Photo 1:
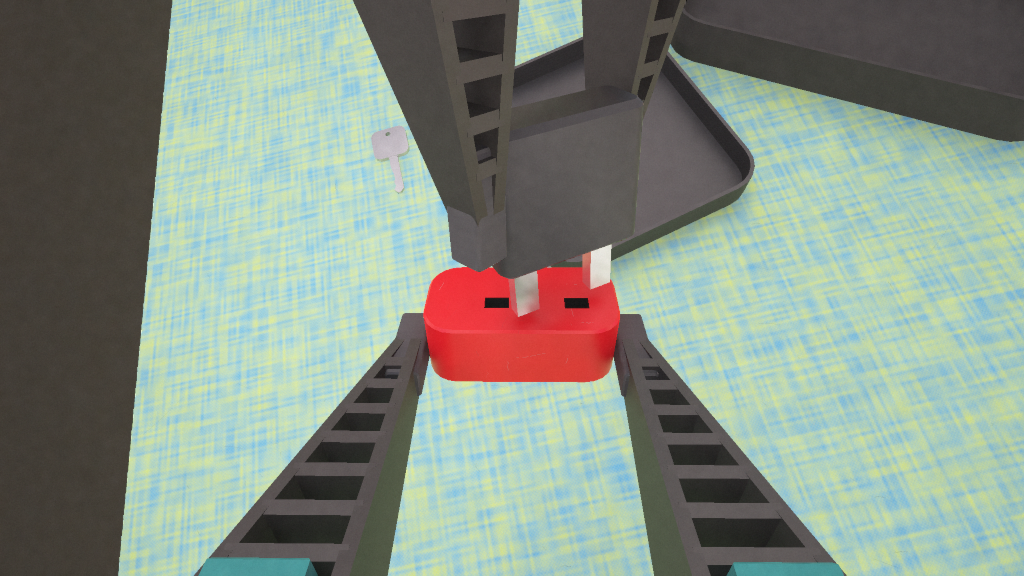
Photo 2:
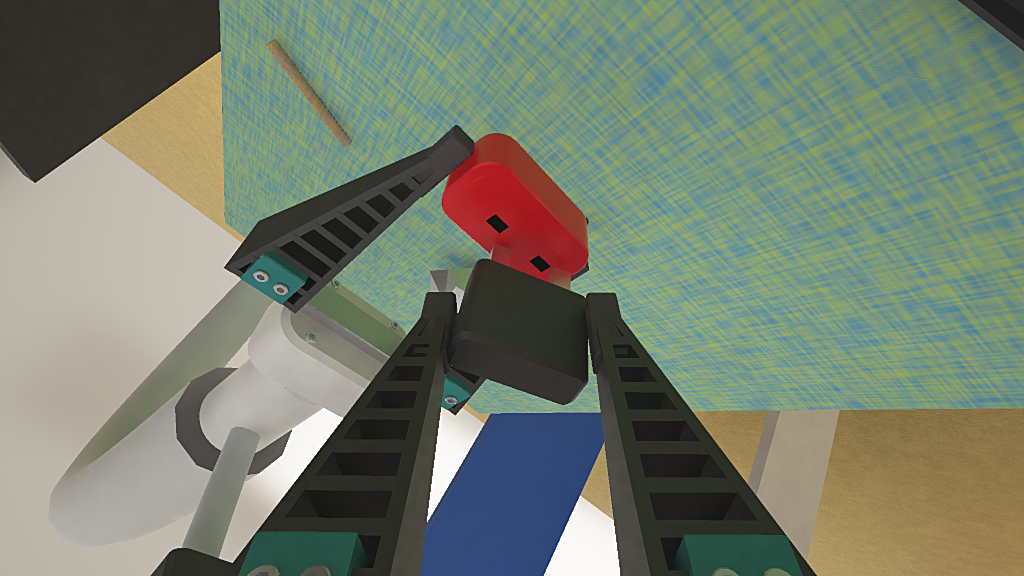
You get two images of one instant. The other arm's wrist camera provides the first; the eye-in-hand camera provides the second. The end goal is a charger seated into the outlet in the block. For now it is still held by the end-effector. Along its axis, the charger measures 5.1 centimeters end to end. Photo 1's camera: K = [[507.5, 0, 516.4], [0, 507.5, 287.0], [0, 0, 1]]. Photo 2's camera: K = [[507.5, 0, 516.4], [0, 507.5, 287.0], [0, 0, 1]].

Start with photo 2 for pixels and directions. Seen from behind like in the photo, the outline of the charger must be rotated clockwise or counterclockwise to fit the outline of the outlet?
clockwise

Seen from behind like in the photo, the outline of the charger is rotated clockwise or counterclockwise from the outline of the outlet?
counterclockwise

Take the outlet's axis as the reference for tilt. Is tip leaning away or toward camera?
away

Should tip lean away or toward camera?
toward

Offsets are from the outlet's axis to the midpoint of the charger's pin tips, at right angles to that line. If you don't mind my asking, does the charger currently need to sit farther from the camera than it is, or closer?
closer

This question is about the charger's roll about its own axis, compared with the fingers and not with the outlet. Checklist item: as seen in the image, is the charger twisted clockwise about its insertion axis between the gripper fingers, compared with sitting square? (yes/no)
Yes

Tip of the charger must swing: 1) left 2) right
1

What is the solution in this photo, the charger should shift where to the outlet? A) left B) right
A

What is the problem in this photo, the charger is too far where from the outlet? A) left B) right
B
